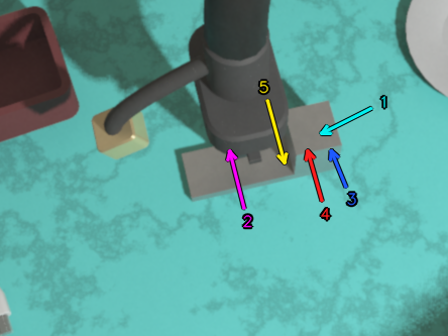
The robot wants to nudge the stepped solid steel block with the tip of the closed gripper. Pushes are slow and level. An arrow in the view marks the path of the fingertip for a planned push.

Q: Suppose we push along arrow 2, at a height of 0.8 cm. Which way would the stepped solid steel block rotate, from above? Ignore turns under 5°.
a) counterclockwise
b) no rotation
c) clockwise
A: c
